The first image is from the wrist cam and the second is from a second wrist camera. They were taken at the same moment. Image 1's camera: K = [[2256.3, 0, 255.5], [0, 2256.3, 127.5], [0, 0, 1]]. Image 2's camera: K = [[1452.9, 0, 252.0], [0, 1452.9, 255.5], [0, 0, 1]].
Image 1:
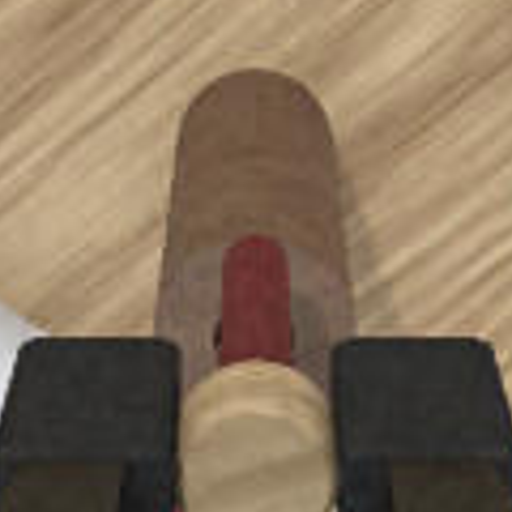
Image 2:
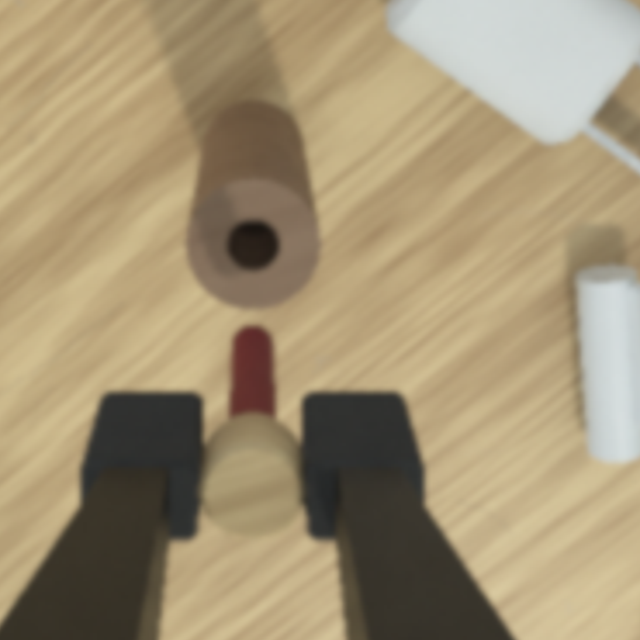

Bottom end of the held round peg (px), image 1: (255,266)
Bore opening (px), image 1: (254,337)
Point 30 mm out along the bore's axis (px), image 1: (254,493)
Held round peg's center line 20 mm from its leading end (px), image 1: (255,360)
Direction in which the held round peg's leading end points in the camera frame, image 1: [0.00, -0.25, 0.97]
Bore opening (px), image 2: (253,245)
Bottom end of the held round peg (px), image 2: (252,344)
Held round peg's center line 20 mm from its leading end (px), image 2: (252,409)
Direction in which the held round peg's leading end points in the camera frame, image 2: [0.00, -0.27, 0.96]
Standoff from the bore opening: 9.9 mm
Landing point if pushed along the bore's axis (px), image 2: (252,318)
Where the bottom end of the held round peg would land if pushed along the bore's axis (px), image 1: (255,226)

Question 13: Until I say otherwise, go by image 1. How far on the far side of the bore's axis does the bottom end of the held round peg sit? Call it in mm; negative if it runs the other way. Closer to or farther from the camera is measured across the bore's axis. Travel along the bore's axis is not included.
-9.2

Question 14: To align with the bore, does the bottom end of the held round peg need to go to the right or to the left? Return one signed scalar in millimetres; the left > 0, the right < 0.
0.1
